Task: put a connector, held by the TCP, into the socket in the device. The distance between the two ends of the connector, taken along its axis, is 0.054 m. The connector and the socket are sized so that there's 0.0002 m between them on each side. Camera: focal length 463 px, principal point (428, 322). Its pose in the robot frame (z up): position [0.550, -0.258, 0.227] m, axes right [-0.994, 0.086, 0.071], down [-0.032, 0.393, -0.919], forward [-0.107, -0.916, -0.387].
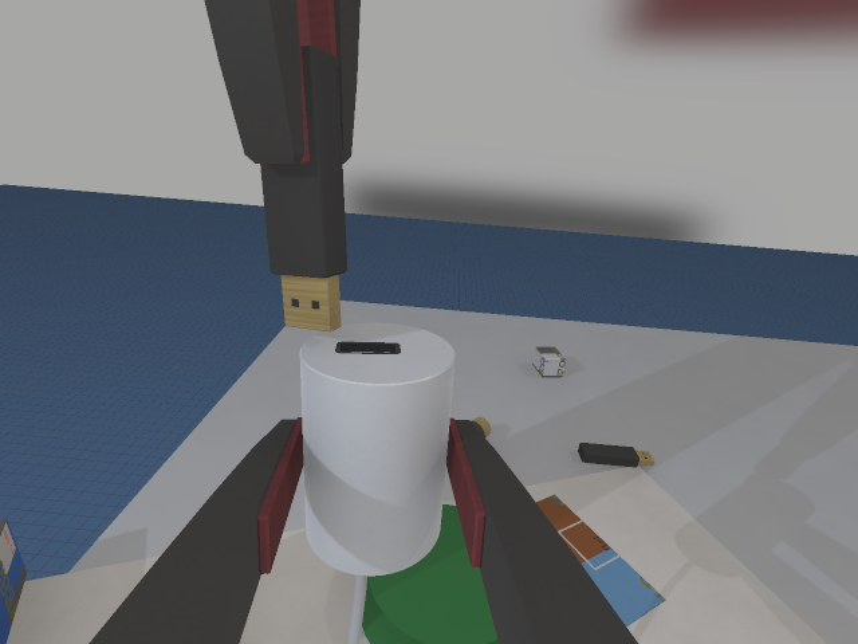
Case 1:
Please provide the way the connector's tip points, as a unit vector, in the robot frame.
[-0.06, 0.13, -0.99]
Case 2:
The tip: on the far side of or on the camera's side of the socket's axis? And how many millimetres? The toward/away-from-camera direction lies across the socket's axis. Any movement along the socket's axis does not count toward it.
far side, 5.5 mm
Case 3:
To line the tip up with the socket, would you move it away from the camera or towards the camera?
towards
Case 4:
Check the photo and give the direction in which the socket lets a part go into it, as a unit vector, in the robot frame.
[-0.01, 0.06, -1.00]
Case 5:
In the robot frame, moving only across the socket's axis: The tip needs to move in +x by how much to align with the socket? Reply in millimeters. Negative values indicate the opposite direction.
-12.3
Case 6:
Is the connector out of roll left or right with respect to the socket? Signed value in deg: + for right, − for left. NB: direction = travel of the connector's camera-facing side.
-27
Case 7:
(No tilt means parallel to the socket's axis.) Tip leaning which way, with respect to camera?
Toward the camera.
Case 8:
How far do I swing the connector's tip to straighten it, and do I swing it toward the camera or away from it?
4°, away from the camera
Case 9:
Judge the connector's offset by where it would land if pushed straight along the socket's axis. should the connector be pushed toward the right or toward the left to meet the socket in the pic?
toward the right
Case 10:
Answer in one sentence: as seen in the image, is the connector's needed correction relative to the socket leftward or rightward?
Its needed correction is rightward.
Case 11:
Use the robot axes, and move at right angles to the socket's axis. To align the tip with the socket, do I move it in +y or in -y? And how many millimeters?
+y, 4.4 mm
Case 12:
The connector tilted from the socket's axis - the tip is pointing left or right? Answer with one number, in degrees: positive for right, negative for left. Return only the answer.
+3
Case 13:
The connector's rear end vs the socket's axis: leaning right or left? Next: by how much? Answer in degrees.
left, 3°
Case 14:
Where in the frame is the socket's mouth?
(368, 347)
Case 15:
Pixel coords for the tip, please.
(313, 326)
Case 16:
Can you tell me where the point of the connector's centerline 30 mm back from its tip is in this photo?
(303, 185)
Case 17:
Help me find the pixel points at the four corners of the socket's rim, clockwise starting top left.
(340, 343), (396, 344), (396, 352), (338, 351)
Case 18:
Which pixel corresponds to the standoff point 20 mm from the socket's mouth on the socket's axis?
(370, 257)
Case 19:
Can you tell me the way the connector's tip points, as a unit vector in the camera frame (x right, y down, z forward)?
[0.00, 0.96, 0.27]
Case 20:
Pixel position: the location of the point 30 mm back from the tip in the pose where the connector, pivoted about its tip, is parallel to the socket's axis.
(309, 186)
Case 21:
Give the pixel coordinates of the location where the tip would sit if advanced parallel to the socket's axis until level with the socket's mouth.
(313, 339)
